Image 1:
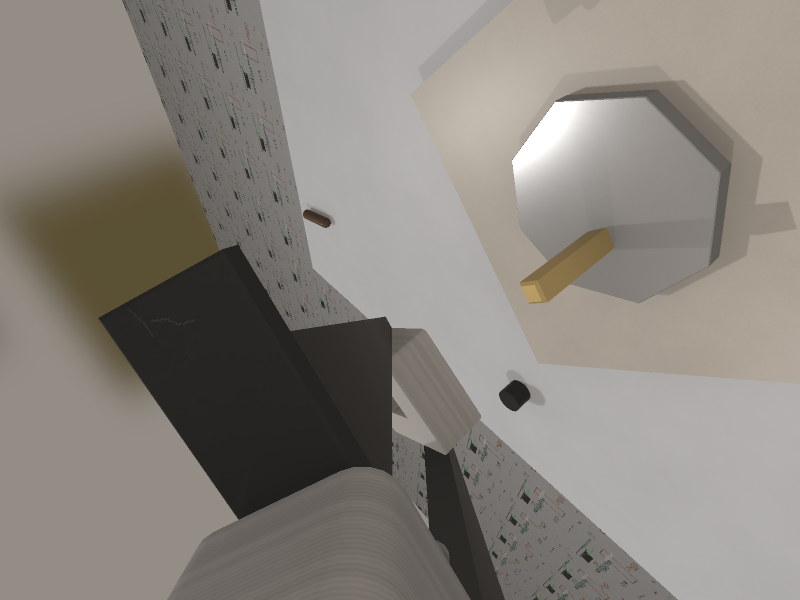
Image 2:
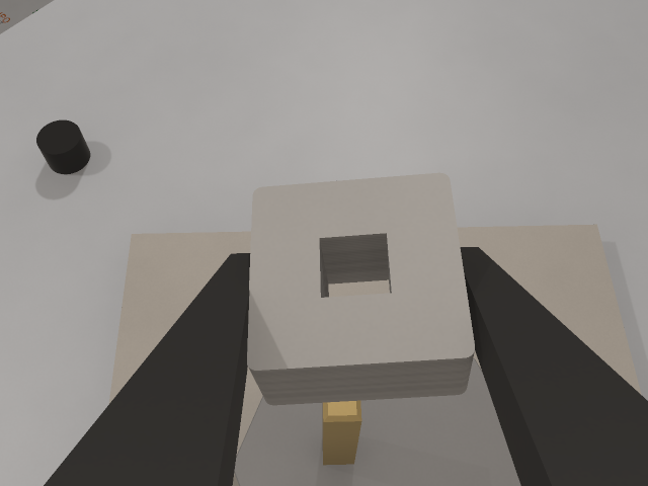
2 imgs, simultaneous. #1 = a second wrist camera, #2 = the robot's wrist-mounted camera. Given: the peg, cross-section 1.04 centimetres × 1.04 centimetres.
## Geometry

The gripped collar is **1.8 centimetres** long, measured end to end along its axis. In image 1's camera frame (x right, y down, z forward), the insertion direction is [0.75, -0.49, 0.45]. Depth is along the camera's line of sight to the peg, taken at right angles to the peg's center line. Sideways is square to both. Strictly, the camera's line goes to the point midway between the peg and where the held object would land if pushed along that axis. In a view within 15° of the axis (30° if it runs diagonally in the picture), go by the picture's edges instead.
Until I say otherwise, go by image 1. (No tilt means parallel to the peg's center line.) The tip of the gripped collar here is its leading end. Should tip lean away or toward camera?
away
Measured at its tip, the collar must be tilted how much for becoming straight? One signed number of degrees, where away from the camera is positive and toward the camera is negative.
+4°
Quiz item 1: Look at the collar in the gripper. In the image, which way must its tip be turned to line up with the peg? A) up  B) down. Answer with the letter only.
B
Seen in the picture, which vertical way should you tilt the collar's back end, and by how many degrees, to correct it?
Up, 5°
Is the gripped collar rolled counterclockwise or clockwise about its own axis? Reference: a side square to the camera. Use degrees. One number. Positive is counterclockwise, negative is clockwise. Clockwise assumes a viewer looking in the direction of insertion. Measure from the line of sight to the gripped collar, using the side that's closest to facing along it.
-24
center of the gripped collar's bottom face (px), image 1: [425, 369]
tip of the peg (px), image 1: [531, 293]
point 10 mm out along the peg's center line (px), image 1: [516, 305]
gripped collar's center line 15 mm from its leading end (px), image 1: [395, 397]
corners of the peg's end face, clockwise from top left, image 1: [520, 286], [534, 284], [542, 301], [528, 302]
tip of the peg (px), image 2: [342, 401]
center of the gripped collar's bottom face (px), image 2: [360, 309]
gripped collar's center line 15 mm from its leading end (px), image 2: [355, 271]
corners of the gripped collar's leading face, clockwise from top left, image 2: [268, 236], [444, 223], [468, 394], [264, 406]
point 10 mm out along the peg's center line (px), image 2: [342, 389]
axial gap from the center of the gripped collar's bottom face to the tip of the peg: 59.6 mm
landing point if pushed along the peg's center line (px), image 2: [349, 401]
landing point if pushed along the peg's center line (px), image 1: [529, 289]
